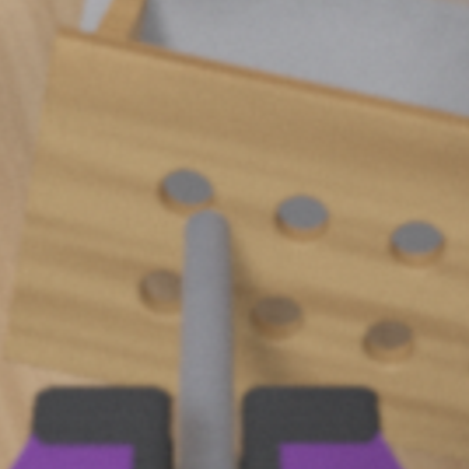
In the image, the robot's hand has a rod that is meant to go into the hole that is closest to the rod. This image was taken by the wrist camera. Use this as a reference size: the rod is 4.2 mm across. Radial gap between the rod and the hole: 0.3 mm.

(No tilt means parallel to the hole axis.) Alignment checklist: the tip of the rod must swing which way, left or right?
right

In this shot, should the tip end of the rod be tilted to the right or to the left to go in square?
It should be tilted to the right.

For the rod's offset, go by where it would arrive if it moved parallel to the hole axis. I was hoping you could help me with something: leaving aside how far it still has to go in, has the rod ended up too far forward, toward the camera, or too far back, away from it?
back

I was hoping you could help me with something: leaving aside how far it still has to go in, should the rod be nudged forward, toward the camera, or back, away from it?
forward

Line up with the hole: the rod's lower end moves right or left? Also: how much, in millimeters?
left, 2.6 mm

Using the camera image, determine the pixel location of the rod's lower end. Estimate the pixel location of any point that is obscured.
[207, 231]

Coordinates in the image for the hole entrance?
[186, 196]

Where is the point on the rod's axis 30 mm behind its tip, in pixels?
[206, 438]

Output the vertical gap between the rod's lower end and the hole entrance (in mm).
0.9 mm

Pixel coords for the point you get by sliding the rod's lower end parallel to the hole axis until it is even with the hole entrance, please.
[208, 226]

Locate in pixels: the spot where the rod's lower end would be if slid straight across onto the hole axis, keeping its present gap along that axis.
[185, 201]
